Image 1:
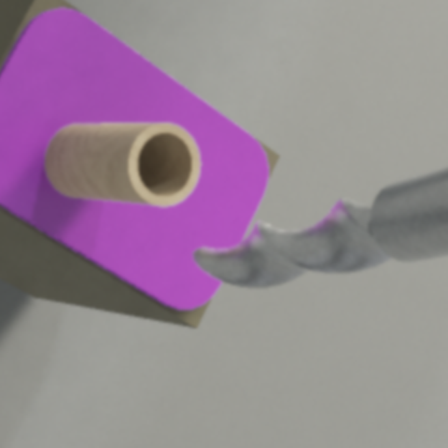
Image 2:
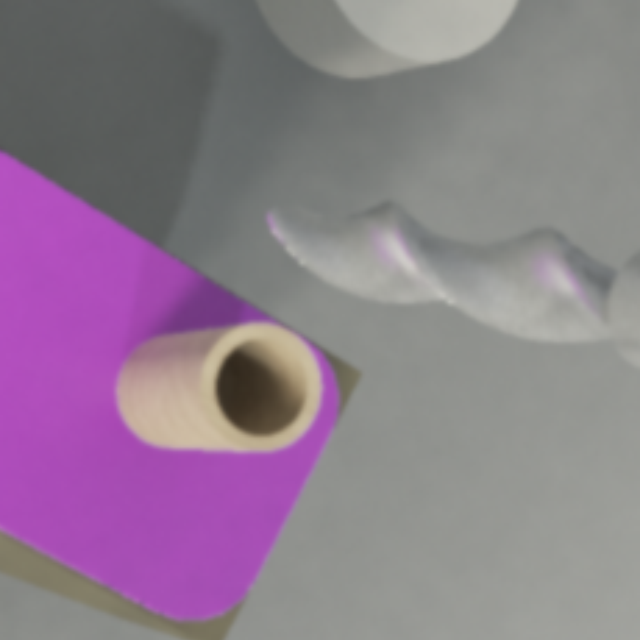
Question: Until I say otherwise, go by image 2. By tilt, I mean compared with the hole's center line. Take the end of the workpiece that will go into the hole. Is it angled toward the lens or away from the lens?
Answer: Toward the lens
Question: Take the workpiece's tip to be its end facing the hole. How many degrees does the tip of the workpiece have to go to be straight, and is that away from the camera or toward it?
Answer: 7.3°, away from the camera
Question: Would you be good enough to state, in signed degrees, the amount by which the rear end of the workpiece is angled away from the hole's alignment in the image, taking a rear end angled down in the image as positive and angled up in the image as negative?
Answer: +11.9°
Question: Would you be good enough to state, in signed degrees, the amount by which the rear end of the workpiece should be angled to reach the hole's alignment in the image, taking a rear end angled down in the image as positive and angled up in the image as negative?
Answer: -11.9°
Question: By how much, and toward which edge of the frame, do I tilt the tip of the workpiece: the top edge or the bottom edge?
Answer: 11.9° toward the bottom edge
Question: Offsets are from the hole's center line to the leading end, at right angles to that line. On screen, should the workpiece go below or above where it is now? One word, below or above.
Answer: below
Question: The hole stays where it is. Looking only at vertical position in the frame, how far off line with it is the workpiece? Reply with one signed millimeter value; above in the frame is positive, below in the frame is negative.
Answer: +15.9 mm
